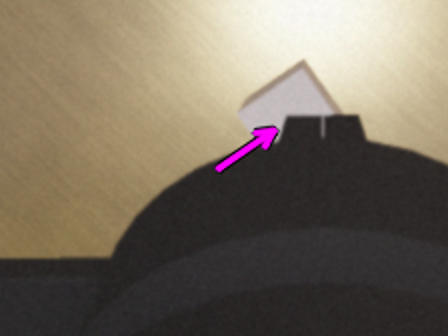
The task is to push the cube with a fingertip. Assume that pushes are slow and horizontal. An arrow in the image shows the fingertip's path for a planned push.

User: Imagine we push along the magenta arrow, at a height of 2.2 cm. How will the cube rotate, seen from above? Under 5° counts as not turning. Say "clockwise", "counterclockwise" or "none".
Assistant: none
